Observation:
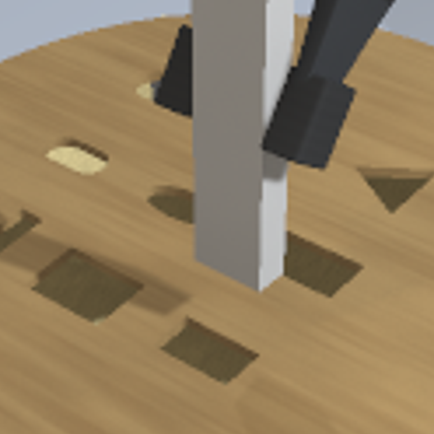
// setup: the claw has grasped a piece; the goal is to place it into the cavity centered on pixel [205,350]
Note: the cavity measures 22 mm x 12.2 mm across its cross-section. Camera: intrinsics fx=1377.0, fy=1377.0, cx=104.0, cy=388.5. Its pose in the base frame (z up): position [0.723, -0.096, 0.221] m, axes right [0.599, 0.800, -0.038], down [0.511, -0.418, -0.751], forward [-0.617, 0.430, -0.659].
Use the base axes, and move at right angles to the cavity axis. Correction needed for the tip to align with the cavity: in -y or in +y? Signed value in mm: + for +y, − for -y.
-13.2
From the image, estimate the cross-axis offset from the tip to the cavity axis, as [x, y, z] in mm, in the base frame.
[2.8, -13.2, -1.3]
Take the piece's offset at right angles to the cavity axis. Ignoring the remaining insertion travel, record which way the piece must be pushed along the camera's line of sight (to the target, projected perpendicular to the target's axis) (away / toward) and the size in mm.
Toward, 10.4 mm
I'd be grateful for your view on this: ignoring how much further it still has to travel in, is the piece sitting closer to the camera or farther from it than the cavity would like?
farther
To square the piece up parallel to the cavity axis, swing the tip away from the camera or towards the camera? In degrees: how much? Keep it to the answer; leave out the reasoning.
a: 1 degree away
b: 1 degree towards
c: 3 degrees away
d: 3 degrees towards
c
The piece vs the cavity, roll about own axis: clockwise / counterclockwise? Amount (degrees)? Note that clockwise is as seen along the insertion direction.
0 degrees
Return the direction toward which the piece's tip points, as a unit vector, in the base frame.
[0.00, 0.02, -1.00]
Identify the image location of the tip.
(238, 267)
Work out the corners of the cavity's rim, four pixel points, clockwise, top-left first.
(152, 345), (186, 316), (260, 354), (226, 385)
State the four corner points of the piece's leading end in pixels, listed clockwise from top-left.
(194, 260), (219, 243), (283, 273), (259, 292)
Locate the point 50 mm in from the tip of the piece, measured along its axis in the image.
(241, 68)
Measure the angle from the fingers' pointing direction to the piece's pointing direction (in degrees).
34 degrees
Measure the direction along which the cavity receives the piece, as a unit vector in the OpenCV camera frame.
[0.10, 0.70, 0.71]
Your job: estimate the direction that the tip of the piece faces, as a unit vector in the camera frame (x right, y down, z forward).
[0.05, 0.74, 0.67]
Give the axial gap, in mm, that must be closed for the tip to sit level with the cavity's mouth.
15.3 mm
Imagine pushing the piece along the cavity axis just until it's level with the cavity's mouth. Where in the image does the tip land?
(241, 316)
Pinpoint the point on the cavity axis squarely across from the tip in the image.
(201, 300)
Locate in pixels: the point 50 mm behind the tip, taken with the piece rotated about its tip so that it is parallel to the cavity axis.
(229, 77)
